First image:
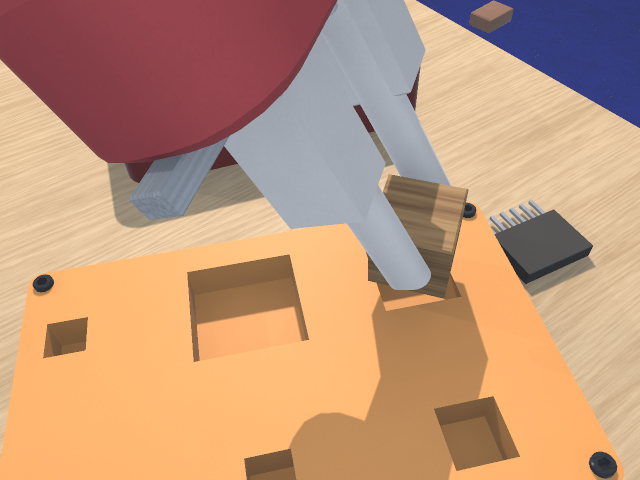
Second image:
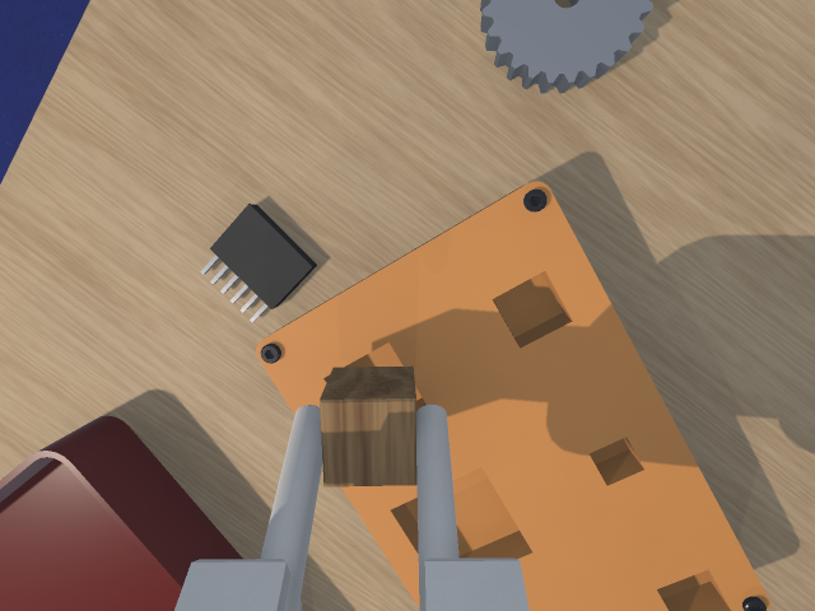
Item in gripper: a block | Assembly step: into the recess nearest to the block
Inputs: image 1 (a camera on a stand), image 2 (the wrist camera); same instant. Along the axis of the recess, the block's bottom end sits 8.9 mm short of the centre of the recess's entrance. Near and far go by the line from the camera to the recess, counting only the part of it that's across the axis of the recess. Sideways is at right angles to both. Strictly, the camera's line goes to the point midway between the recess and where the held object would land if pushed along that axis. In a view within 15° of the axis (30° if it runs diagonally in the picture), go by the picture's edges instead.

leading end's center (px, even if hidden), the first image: (414, 259)
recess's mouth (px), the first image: (411, 273)
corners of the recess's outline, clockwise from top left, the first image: (365, 252), (435, 239), (461, 296), (386, 310)
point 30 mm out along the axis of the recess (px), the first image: (421, 213)
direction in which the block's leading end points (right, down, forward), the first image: [0.07, 0.57, 0.82]
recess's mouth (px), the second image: (375, 393)
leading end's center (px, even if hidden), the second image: (374, 403)
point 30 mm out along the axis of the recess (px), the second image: (356, 434)
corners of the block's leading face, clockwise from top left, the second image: (335, 368), (411, 367), (411, 437), (338, 438)
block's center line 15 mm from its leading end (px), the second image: (371, 425)
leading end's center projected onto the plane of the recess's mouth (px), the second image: (378, 392)
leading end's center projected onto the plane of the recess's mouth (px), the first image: (411, 276)
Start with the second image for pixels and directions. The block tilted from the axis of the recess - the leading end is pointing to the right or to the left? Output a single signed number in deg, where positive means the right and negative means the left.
-7
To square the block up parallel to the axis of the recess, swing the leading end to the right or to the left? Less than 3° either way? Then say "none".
right
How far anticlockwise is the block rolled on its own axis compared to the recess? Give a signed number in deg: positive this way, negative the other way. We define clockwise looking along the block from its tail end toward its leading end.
-30
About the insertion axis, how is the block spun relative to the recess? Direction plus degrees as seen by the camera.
CW 30°
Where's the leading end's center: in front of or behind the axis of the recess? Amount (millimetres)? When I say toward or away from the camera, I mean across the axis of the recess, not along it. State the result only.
in front, 1 mm
